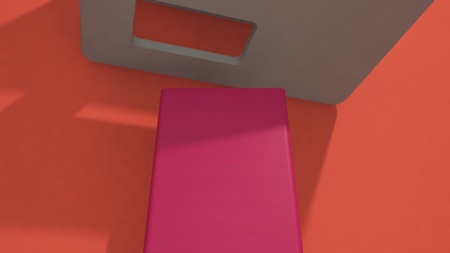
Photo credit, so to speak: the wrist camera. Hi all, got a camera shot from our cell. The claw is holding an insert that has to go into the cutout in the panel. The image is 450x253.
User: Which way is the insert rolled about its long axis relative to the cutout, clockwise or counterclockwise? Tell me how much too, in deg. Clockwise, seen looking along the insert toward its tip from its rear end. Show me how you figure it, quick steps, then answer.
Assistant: Across its tip, its midline runs from (164, 107) to (281, 107)
Matched to the cutout, that would run from (164, 97) to (277, 116)
So it's rolled about 16° counterclockwise
=> 16° counterclockwise
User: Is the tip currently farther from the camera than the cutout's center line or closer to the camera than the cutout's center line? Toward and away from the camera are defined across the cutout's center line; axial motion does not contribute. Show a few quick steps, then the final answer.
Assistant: Tip at (223, 107), cutout at (192, 34)
Gap along the axis ≈ 20.3 mm
Pushed straight in, it lands at (222, 58)
Its miss has a component of 22.6 px farther from the camera
Scale that way ≈ 2.27 px/mm
Offset = 22.6 / 2.27 = 10.0 mm
=> farther
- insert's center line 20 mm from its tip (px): (223, 165)
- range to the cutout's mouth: 12.4 cm
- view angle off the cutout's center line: 43°
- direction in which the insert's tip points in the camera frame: [0.00, -0.84, 0.54]
